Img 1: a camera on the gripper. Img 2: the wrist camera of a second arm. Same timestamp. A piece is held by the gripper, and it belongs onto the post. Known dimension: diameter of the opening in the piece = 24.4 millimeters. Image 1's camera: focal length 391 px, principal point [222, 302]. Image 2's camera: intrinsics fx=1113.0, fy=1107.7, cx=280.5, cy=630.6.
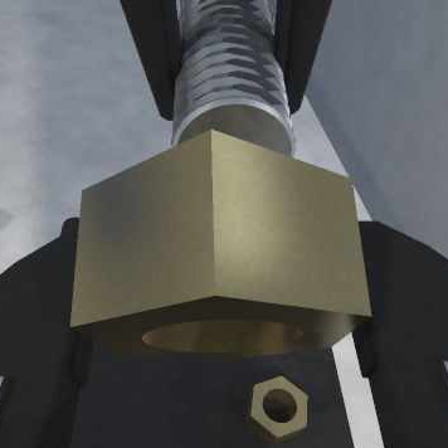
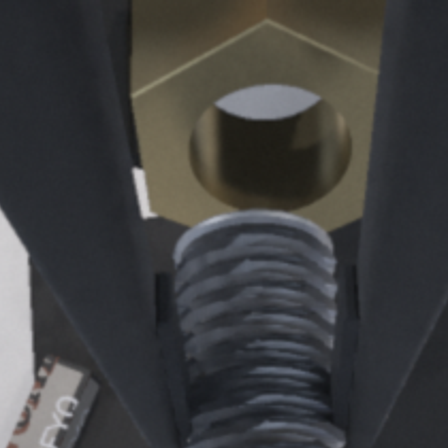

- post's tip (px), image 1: [233, 158]
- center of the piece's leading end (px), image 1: [219, 220]
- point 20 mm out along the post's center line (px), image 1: [238, 241]
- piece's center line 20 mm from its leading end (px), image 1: [222, 336]
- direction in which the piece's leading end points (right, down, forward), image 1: [-0.03, -0.96, 0.29]
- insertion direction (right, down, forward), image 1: [-0.02, -0.86, 0.51]
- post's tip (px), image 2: [253, 249]
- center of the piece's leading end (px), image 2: [270, 153]
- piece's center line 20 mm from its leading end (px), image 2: [265, 57]
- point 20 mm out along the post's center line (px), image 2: [248, 125]
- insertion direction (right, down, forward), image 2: [0.04, 0.99, -0.16]
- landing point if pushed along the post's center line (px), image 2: [274, 248]
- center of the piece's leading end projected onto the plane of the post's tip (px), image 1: [217, 159]
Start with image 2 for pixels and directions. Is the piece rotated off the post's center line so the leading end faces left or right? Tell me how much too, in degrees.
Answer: left, 0.1°
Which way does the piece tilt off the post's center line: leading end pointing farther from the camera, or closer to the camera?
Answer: closer
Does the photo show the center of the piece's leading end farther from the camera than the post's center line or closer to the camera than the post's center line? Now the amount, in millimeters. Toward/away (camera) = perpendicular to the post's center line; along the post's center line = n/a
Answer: farther, 0.2 mm
